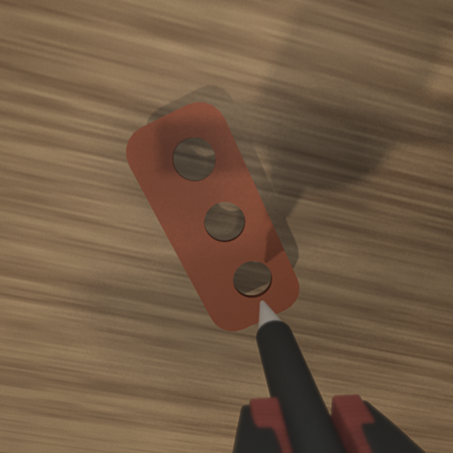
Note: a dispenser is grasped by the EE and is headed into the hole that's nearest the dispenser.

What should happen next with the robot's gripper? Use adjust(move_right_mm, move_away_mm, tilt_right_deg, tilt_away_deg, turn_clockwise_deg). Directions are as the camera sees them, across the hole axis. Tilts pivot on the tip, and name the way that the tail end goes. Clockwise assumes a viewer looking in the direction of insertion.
adjust(-0.6, -0.7, 0, 0, 0)
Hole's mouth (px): (252, 279)
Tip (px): (262, 303)
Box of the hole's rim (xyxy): [233, 261, 272, 297]
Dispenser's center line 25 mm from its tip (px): (276, 342)
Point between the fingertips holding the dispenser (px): (303, 421)
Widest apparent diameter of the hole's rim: 39 px
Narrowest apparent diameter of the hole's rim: 36 px
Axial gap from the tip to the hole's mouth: 20.7 mm
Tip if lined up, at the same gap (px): (260, 301)
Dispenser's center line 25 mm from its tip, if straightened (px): (276, 342)
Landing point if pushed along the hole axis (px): (254, 280)
